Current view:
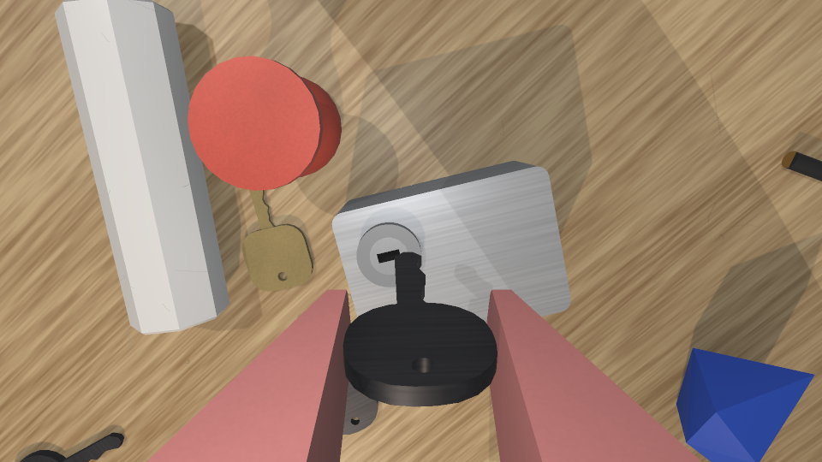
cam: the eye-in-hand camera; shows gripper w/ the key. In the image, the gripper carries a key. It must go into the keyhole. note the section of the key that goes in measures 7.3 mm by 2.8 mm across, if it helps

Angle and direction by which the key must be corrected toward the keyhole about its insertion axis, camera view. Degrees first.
13° counterclockwise

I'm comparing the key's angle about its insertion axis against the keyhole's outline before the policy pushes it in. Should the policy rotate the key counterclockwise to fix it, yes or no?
Yes.

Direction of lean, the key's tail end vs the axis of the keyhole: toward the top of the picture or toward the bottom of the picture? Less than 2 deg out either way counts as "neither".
Down

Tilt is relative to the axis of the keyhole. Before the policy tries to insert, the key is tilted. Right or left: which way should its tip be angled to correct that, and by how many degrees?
Right, 2 degrees

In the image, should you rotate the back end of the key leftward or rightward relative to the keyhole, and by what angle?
Leftward, 2°

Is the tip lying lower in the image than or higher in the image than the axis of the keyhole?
Higher
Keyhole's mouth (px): (388, 256)
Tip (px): (408, 256)
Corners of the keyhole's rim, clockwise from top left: (376, 254), (398, 249), (401, 258), (379, 263)
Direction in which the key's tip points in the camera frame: [-0.05, -0.33, 0.94]
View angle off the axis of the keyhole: 15 deg

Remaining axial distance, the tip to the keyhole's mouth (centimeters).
Unclear when looking along the axis: about 2.70 to 4.40 cm. A side view would settle it.
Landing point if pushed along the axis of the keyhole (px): (407, 231)
